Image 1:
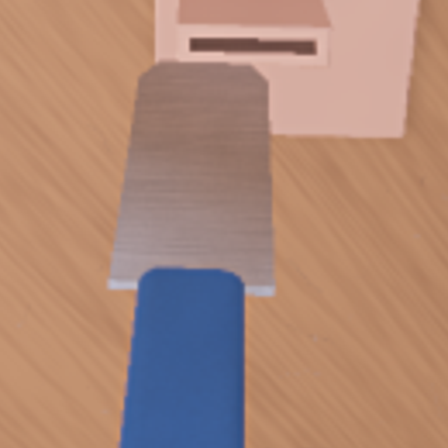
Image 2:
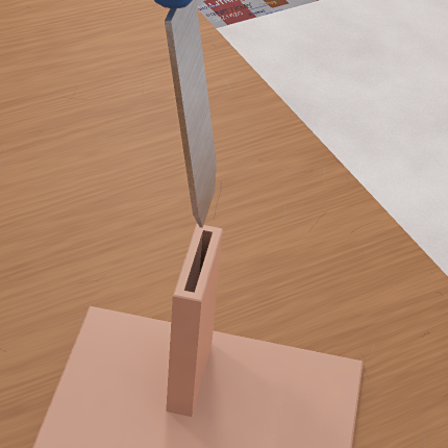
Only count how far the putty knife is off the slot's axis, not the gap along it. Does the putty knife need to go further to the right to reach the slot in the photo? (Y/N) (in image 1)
Y

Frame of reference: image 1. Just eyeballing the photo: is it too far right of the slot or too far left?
It's too far left.

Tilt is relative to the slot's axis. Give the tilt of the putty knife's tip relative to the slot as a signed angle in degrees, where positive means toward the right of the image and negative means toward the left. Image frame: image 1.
+2°

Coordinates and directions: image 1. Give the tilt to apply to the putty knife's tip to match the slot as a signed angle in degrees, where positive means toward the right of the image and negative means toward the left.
-2°

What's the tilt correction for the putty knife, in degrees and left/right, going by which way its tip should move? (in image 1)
2° left

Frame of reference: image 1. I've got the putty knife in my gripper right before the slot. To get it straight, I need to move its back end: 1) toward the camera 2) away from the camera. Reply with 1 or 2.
1
